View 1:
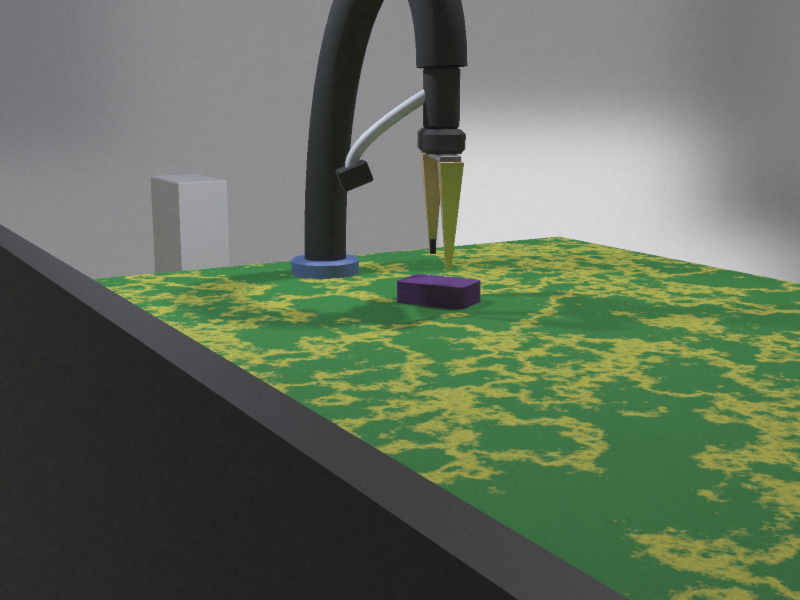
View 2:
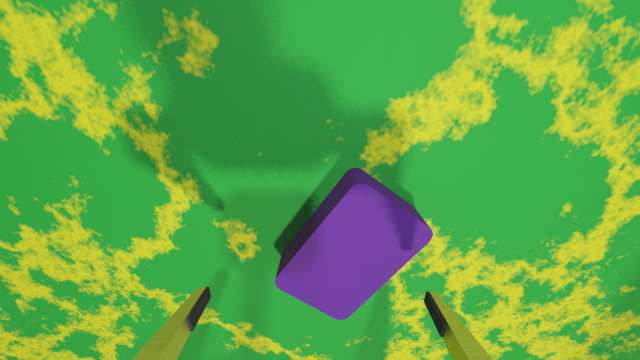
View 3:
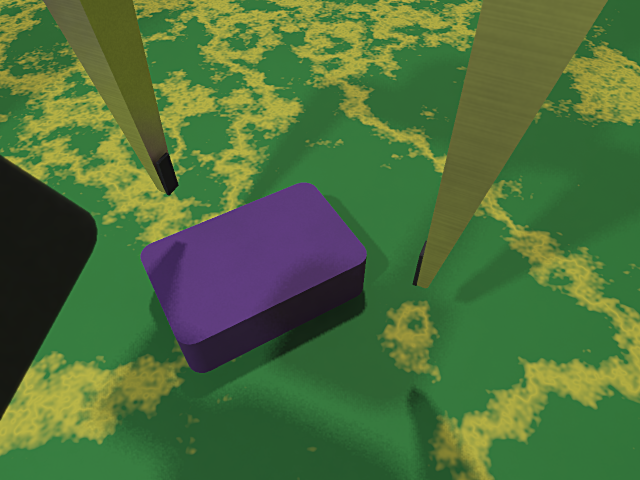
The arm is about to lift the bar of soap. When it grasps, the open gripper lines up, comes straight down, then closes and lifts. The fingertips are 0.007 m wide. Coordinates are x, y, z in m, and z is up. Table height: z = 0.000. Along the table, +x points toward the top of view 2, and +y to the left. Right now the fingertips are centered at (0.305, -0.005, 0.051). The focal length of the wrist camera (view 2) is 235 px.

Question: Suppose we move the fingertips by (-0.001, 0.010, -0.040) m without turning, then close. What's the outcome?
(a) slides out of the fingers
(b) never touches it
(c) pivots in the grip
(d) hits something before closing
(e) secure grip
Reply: d

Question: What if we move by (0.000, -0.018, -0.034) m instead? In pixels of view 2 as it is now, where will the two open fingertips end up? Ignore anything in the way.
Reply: (264, 246) and (432, 250)

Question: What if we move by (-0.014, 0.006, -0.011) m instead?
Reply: (213, 295) and (402, 299)

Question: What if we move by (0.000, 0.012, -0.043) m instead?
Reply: (222, 237) and (379, 240)

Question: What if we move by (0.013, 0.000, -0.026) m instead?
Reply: (227, 236) and (409, 239)

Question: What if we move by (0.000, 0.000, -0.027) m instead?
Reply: (231, 254) and (406, 257)

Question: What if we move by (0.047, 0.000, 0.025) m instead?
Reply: (148, 240) and (482, 246)

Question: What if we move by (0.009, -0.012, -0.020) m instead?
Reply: (245, 249) and (434, 252)
